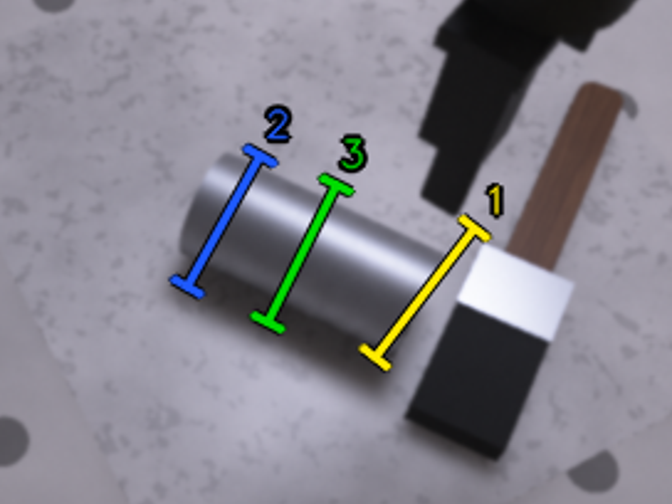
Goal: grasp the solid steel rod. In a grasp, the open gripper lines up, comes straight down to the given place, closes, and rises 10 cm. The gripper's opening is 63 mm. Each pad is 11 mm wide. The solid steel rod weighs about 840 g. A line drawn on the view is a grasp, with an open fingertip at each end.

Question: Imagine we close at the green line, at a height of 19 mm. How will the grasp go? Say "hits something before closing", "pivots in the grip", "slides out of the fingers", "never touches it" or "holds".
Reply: holds
